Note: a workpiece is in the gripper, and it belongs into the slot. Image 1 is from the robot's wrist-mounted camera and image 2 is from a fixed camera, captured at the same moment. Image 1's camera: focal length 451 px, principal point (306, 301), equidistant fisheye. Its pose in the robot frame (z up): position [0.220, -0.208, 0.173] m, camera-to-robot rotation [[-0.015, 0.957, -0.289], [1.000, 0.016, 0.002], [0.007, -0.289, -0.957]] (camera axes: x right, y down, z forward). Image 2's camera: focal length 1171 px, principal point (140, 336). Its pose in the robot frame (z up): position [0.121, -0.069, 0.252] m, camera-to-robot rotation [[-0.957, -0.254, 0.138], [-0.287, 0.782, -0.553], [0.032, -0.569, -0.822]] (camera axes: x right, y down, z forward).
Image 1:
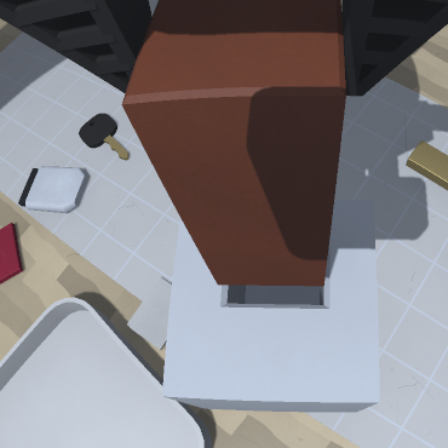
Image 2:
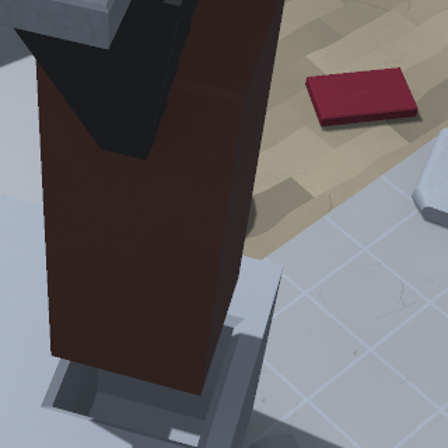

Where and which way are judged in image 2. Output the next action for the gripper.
It's lined up and straight, so slide it straight in.
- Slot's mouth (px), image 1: (276, 256)
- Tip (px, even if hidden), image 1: (272, 238)
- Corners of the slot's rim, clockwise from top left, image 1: (233, 214), (324, 215), (324, 303), (226, 301)
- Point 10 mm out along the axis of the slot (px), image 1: (274, 245)
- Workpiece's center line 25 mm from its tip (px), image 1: (266, 200)
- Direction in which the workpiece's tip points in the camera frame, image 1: [0.00, 0.29, 0.96]
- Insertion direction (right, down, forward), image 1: [-0.01, 0.29, 0.96]
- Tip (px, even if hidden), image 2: (147, 317)
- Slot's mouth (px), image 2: (145, 361)
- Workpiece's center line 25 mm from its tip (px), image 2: (151, 247)
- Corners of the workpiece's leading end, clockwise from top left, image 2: (101, 248), (233, 281), (197, 393), (56, 355)
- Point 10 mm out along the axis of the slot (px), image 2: (147, 337)
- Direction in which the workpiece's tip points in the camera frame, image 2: [-0.03, 0.57, 0.82]
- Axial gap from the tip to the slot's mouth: 17 mm
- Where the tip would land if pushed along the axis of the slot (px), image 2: (144, 360)
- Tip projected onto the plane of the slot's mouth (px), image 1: (275, 257)

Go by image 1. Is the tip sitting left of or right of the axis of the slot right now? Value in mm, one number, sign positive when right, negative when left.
0
